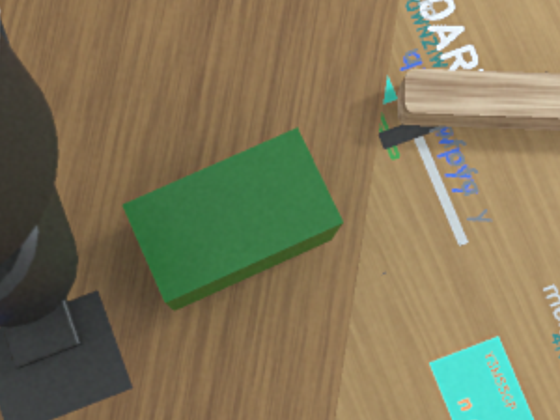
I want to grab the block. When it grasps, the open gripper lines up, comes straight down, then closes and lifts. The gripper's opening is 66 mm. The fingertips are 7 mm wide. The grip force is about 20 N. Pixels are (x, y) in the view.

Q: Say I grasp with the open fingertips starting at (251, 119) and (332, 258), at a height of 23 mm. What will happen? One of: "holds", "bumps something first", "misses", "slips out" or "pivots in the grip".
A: holds
